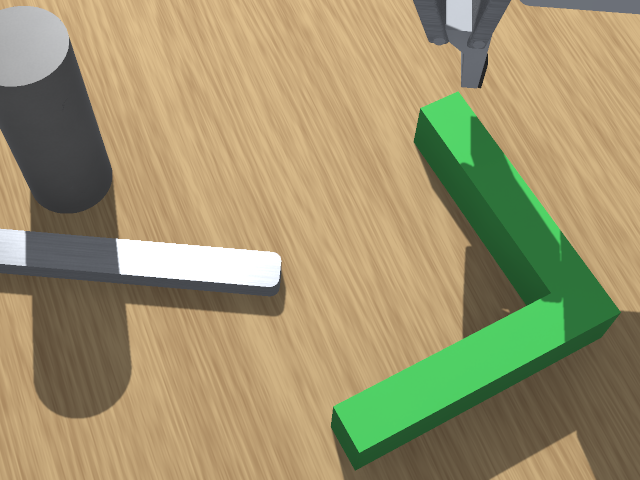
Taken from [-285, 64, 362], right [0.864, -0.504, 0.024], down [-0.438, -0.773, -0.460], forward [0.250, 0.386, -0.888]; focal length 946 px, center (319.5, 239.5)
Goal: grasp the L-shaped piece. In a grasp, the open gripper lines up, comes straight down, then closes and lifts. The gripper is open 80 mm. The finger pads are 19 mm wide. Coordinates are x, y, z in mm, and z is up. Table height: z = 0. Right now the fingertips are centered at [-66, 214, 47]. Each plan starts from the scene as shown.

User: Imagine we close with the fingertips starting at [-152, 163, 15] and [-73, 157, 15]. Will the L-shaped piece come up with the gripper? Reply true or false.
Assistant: true

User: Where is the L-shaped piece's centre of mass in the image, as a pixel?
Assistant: [485, 289]

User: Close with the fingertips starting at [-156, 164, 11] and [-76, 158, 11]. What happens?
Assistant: It's held firmly, and lifts cleanly.

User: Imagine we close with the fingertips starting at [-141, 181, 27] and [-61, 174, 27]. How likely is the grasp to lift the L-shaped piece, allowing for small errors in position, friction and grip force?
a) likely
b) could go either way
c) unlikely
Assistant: b

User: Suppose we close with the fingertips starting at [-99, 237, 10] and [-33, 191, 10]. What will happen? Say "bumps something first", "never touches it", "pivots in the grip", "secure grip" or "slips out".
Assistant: bumps something first

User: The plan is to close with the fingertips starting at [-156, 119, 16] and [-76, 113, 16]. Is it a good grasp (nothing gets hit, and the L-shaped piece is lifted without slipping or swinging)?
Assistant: No.

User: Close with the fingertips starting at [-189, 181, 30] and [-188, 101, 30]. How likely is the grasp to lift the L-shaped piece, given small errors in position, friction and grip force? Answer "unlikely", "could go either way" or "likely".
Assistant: unlikely

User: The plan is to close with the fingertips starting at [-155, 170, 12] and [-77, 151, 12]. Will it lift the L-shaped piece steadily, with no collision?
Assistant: Yes

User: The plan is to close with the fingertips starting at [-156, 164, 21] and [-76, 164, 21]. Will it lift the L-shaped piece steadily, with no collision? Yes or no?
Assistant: Yes

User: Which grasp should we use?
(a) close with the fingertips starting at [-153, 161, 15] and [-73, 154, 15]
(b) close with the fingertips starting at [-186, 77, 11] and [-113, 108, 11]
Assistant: (a)
